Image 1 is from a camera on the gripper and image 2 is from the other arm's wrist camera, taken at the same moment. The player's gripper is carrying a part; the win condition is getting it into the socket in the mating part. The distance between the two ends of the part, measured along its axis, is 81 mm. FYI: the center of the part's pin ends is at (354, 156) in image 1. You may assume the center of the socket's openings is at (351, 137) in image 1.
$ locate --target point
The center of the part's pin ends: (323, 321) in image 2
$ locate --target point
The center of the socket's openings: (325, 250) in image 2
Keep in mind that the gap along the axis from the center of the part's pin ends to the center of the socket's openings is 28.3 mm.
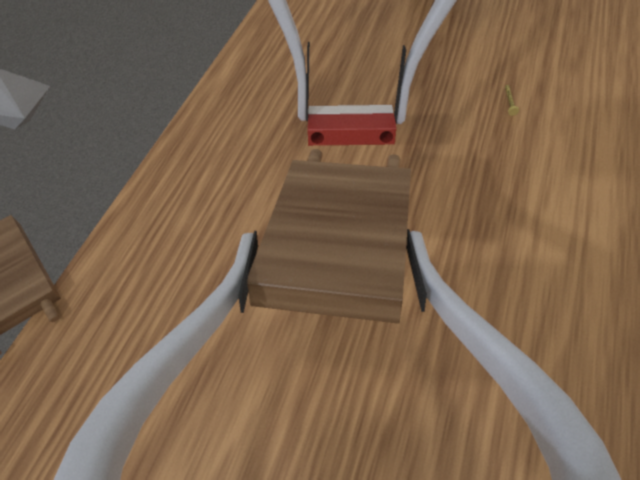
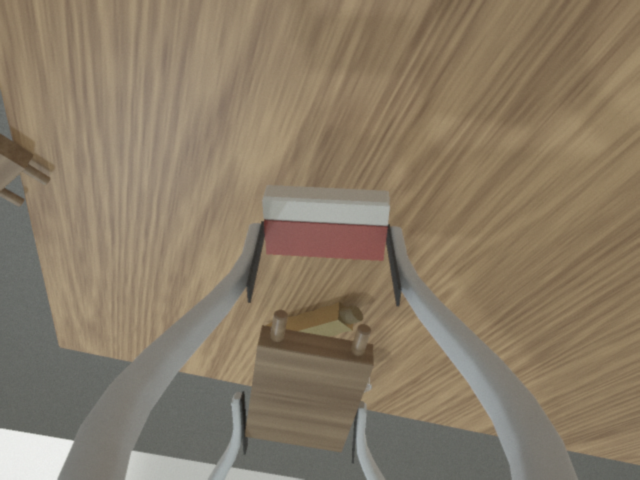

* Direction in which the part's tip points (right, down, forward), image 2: [0.17, -0.77, -0.61]
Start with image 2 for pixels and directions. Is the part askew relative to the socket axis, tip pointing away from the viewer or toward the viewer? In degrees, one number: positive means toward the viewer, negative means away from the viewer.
1
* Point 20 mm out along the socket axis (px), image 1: (353, 161)
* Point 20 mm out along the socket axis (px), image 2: (324, 291)
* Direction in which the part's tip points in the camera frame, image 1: [0.17, -0.66, 0.73]
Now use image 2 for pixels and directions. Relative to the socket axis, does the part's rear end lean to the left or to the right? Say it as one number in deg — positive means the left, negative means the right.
9
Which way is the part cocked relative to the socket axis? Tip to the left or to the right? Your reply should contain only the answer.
Right
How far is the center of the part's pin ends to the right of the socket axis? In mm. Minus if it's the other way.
-0.4
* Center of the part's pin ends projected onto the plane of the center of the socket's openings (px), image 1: (352, 122)
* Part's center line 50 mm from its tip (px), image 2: (303, 397)
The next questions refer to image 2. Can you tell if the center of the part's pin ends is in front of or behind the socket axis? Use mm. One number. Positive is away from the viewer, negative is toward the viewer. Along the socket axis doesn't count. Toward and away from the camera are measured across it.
-7.7
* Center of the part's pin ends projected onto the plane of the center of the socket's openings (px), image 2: (324, 264)
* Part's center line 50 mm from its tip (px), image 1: (337, 235)
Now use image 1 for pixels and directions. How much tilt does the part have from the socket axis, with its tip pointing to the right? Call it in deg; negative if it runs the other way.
9
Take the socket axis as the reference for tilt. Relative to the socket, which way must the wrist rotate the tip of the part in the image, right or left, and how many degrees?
Left, 9 degrees
